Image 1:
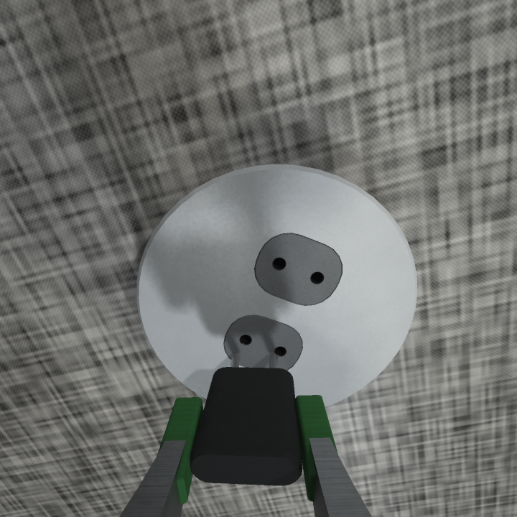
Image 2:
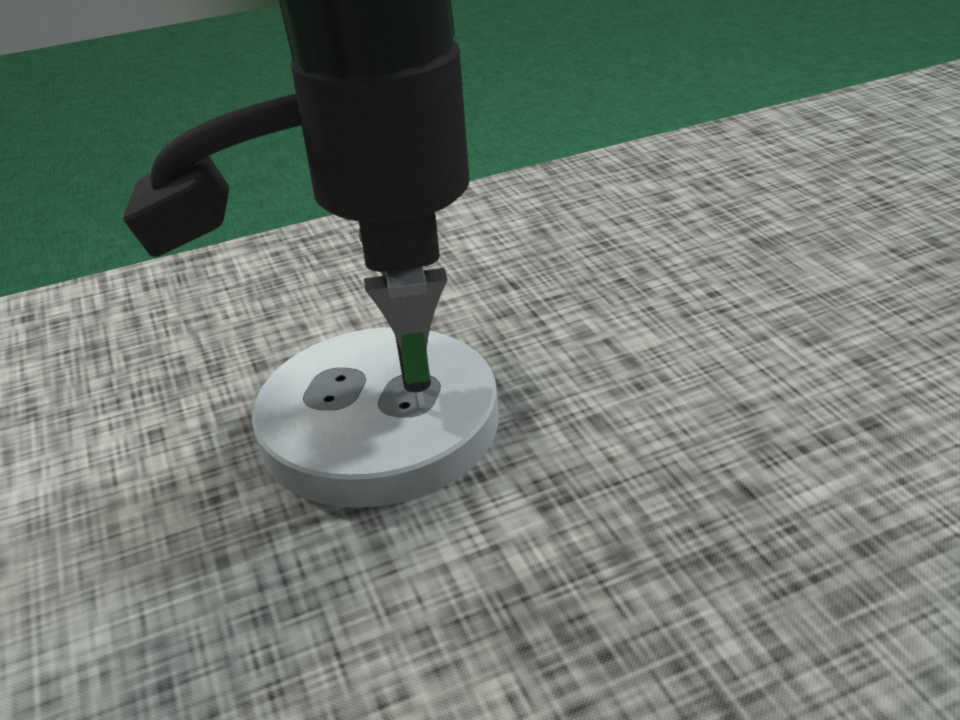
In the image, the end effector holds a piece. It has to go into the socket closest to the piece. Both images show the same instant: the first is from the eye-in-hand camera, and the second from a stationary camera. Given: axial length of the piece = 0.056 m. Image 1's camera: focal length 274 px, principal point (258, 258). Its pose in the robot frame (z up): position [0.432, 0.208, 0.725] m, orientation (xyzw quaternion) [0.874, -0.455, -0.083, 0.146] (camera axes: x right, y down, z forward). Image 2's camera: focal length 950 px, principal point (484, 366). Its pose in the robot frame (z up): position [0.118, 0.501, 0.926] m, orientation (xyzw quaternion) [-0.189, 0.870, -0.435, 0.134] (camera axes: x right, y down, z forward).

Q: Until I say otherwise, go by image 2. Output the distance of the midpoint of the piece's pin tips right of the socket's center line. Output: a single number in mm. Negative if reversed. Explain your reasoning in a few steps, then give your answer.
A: Leading end at (418, 395), socket at (409, 394)
Gap along the axis ≈ 1.7 mm
Pushed straight in, it lands at (419, 397)
Its miss has a component of 9.2 px right
Scale that way ≈ 1.82 px/mm
Offset = 9.2 / 1.82 = 5.1 mm
So: 5.1
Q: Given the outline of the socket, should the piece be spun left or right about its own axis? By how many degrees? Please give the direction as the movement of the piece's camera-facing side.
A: Left, 22 deg
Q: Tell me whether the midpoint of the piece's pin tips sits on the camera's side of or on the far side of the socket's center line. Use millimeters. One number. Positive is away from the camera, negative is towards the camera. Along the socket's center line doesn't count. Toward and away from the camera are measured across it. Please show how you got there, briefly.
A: Image 2: leading end at (418, 395), socket at (409, 394)
Image 1: leading end at (255, 356), socket at (263, 345)
Let g be the gap along the axis, d the offset away from image 2's camera, and s the offset to the right in image 2
s ≈ 5.1 mm
In image 2 it looks -1.2 mm out along the axis: 0.8 g + 0.6 d = -1.2
In image 1 it looks -4.1 mm across the axis (right is positive): 1.0 d - 0.01 s = -4.1
Solving: g = 1.5 mm, d = -4.0 mm
So: -4.0
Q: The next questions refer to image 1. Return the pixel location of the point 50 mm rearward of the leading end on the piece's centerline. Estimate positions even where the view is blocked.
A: (246, 453)
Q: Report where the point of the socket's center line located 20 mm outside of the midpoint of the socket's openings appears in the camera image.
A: (263, 374)
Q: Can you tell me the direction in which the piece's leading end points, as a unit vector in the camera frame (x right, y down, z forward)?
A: [0.05, -0.32, 0.95]
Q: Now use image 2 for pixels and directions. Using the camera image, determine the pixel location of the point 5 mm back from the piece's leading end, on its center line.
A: (417, 388)
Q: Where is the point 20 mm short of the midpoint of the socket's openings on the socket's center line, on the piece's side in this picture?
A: (405, 365)
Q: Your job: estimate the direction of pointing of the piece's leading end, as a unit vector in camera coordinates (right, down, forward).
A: [0.08, 0.79, 0.61]
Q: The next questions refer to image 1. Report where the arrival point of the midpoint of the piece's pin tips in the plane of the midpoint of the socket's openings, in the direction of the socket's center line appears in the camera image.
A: (255, 353)
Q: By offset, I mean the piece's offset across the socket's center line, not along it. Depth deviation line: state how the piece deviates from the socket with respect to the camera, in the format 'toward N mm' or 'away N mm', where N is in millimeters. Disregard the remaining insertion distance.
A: away 5.1 mm
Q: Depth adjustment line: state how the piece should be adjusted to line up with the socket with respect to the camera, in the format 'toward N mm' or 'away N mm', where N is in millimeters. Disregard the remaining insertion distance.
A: toward 5.1 mm
